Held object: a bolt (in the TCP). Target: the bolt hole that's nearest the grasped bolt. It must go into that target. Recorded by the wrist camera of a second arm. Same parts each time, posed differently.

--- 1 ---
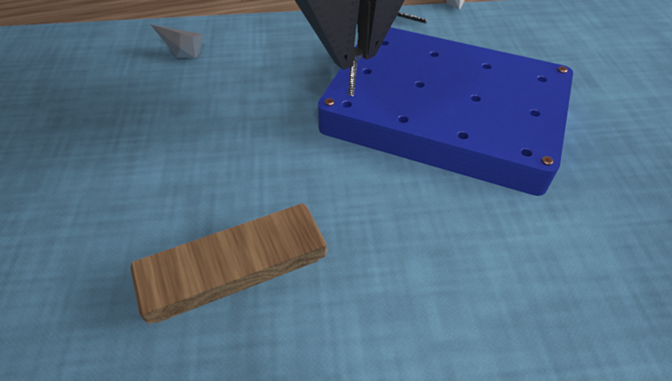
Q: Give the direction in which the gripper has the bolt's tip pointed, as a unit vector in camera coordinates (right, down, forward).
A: [-0.05, 0.65, 0.76]

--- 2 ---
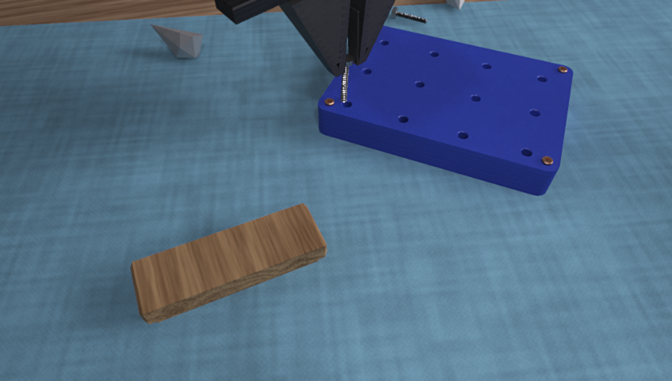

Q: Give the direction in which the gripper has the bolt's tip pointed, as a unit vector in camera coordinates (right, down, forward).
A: [-0.04, 0.68, 0.73]
